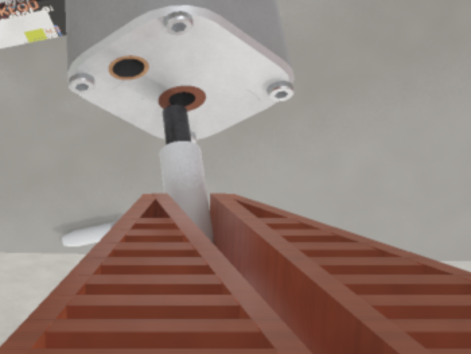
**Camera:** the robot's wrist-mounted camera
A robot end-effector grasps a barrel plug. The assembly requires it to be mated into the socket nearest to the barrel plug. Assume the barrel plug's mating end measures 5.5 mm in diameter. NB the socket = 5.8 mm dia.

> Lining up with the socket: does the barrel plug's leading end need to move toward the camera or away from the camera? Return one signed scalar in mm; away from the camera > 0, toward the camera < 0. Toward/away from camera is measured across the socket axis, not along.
-0.8
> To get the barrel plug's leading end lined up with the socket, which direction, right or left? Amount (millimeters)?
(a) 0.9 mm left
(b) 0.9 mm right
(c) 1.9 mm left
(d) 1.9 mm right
d
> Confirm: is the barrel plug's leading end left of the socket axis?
Yes
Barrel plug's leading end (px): (174, 108)
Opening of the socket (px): (182, 99)
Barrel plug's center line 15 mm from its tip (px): (182, 168)
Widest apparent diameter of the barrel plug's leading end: 18 px
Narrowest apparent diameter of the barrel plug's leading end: 10 px
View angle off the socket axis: 56.1°
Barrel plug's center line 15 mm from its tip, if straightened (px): (181, 168)
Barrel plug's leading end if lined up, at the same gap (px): (182, 105)
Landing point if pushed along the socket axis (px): (173, 102)
